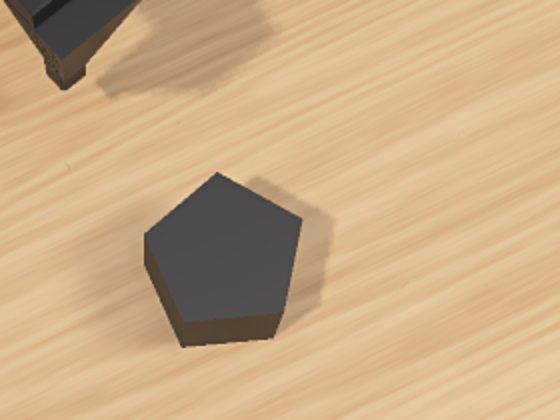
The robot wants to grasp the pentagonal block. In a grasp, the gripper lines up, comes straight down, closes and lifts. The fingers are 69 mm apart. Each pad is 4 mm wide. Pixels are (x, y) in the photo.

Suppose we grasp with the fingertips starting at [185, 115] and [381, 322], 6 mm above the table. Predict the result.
A finger catches its edge, and pushes it aside.
